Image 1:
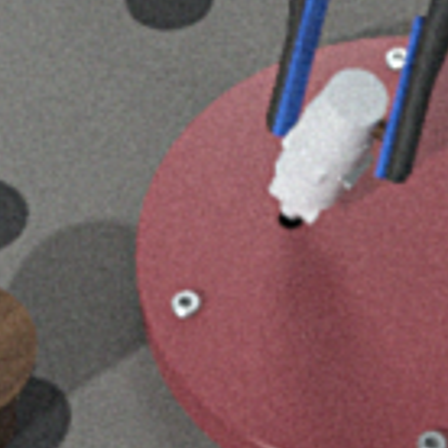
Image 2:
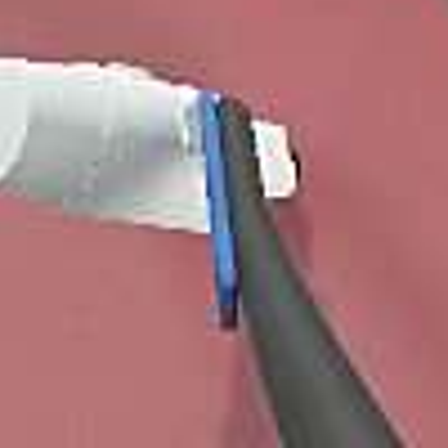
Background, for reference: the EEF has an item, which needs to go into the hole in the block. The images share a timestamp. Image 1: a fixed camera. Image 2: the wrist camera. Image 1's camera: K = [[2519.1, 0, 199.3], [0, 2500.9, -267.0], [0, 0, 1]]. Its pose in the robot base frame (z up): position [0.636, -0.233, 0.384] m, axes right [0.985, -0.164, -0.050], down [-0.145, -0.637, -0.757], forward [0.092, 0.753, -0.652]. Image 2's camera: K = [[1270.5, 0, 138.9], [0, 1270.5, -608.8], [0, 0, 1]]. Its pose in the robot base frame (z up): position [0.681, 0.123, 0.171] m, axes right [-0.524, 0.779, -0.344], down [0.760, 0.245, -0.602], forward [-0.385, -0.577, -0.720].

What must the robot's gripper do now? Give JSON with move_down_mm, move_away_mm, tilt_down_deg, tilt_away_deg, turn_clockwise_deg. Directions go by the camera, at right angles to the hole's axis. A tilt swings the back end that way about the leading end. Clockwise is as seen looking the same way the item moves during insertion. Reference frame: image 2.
{"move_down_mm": -0.7, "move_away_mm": 1.2, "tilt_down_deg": -11, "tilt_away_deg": -18, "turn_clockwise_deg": 0}
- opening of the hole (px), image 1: (290, 219)
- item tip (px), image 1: (292, 207)
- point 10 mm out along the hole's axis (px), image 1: (289, 186)
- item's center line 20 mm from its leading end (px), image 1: (317, 164)
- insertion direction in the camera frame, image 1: [0.05, 0.76, 0.65]
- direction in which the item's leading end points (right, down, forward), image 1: [-0.21, 0.56, 0.81]
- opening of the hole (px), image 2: (280, 167)
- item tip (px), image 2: (281, 175)
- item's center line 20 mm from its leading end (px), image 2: (177, 156)
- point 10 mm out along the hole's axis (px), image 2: (257, 153)
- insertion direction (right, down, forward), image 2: [0.34, 0.60, 0.72]
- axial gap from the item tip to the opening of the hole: 2 mm
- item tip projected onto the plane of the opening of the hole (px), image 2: (286, 178)
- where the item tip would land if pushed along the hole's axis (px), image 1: (292, 213)
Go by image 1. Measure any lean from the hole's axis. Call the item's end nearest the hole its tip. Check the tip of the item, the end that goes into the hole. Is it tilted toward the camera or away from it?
Away from it
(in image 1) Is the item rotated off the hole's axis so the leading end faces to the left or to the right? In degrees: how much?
left, 15 deg
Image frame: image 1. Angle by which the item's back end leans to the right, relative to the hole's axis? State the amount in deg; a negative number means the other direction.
15
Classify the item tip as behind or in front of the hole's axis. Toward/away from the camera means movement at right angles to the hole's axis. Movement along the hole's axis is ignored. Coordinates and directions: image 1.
behind
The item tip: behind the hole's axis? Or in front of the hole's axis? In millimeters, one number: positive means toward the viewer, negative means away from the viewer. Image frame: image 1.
-1
